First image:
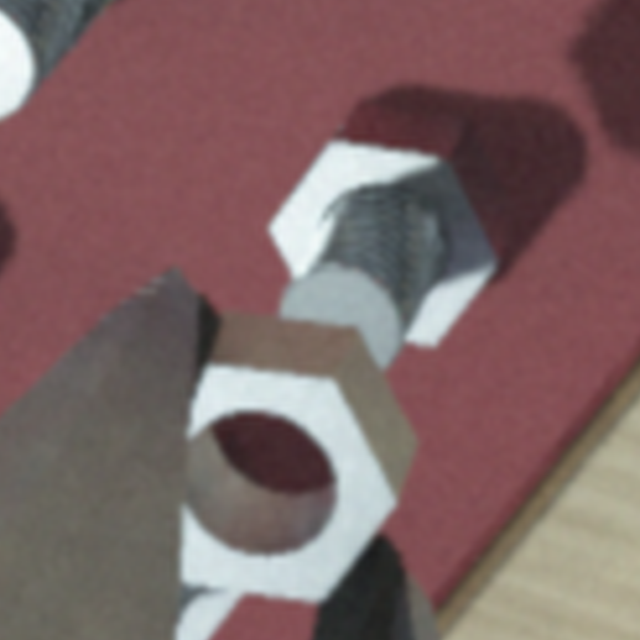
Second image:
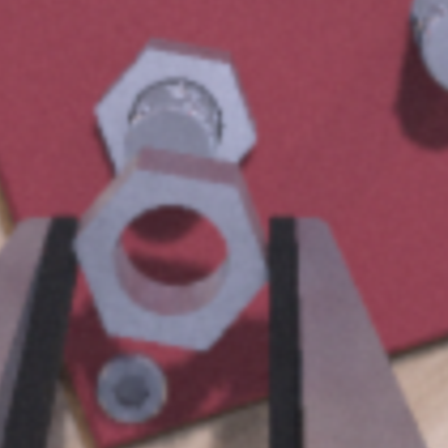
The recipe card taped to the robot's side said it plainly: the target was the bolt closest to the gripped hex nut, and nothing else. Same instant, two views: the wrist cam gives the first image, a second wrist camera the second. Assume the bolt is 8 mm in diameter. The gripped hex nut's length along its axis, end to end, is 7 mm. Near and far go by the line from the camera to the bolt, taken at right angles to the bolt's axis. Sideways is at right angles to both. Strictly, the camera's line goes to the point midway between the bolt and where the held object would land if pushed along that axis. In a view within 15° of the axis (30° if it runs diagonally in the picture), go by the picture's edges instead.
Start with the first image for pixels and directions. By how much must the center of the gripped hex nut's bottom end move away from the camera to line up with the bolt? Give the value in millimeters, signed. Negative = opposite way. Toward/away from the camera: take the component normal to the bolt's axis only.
3.0
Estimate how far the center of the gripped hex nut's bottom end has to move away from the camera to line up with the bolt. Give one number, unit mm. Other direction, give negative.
3.0
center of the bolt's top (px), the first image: (340, 326)
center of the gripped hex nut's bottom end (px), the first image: (286, 423)
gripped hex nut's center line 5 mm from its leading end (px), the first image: (266, 467)
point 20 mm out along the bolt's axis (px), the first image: (249, 494)
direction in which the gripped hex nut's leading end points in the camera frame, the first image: [0.13, -0.27, 0.95]
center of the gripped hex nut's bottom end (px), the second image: (176, 232)
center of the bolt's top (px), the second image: (169, 152)
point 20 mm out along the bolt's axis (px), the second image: (155, 210)
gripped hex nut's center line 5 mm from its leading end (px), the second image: (172, 253)
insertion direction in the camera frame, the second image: [0.00, -0.11, 0.99]
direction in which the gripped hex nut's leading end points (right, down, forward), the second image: [0.01, -0.16, 0.99]
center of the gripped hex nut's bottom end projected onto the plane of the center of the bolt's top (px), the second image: (185, 182)
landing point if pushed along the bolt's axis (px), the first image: (359, 287)
